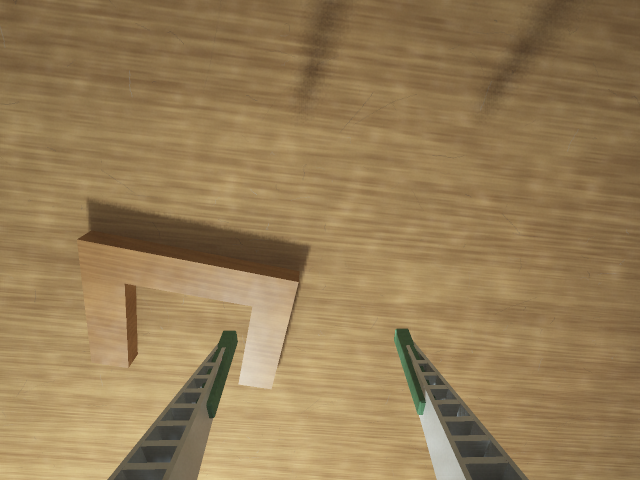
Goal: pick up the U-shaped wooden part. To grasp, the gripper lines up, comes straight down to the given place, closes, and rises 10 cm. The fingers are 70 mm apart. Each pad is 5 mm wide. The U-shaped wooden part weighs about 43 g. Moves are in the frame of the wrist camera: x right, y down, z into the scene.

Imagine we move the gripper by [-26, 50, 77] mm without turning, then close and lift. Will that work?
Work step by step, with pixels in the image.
Open fingertips: [230, 373] and [330, 371]
Their height above the table: 8 mm
Way in: clear.
The fingers overlap it by 3 mm from their tips.
Width at the pads: 24 mm
Once gripped, the pads press on it about 5° from head-on.
Weight: about 43 g
Center of mass: [192, 306], 66 mm horizontally from the middle of where it's gripped
The pads can hold that.
Answer: Yes.

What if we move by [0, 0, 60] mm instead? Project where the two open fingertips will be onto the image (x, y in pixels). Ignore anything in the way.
[262, 306] and [371, 305]

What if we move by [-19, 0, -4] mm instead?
[191, 338] and [353, 336]

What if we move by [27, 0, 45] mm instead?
[303, 311] and [421, 310]

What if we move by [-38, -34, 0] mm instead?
[152, 260] and [309, 258]
